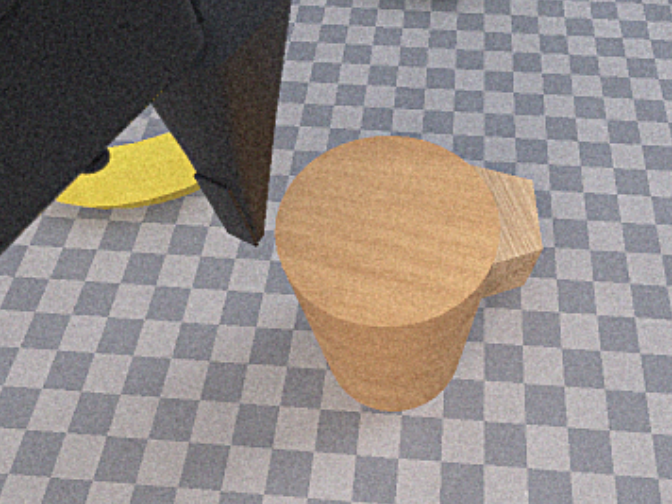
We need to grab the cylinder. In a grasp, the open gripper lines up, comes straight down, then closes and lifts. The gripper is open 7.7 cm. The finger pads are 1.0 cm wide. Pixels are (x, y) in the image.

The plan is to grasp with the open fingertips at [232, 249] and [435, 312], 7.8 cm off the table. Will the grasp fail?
Yes
